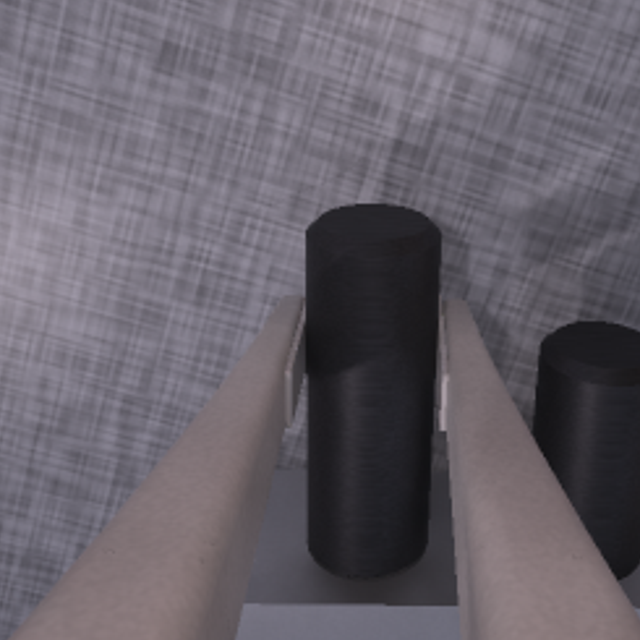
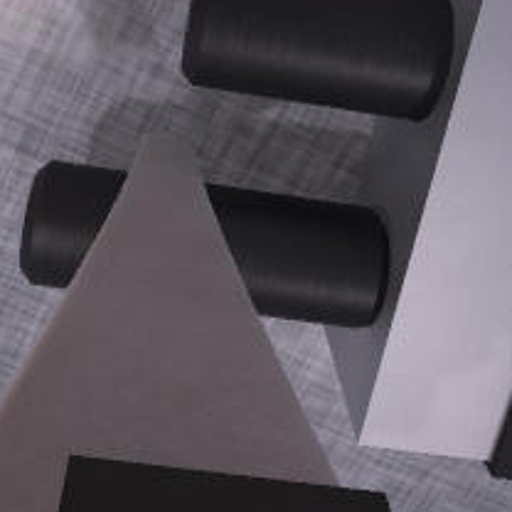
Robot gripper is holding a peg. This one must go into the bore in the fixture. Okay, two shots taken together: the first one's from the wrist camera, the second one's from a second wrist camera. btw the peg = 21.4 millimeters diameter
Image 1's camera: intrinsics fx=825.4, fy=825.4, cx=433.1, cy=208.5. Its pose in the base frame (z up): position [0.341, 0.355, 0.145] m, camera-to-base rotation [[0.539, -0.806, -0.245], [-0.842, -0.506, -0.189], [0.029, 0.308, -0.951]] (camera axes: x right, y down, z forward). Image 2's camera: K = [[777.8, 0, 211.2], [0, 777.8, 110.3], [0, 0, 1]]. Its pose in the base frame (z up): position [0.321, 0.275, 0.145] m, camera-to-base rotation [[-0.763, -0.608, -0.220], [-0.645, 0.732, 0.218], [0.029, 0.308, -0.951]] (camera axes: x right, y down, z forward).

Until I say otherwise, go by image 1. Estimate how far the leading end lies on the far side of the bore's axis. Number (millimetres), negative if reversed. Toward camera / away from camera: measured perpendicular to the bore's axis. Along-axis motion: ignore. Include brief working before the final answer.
Image 1: leading end at (368, 542), bore at (368, 537)
Image 2: leading end at (373, 268), bore at (372, 264)
Let g be the gap along the axis, d the offset away from image 1's camera, and s the offset to the right in image 1
s ≈ 0.0 mm
In image 1 it looks -0.9 mm out along the axis: 0.77 g + 0.64 d = -0.9
In image 2 it looks -0.3 mm out along the axis: 0.95 g + 0.27 d - 0.13 s = -0.3
Solving: g = 0.1 mm, d = -1.6 mm
Final answer: -1.6
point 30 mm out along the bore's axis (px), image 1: (371, 390)
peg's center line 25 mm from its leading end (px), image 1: (370, 420)
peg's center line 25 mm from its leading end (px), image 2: (235, 248)
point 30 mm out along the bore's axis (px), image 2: (207, 241)
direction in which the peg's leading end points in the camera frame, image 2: [0.98, 0.15, 0.08]
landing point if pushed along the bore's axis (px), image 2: (374, 268)
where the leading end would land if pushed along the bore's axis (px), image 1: (368, 543)
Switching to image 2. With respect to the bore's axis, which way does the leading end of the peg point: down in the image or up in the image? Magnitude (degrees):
0 deg
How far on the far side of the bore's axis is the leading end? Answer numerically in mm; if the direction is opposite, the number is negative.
-1.4
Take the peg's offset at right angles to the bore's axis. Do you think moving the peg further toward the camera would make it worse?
Yes
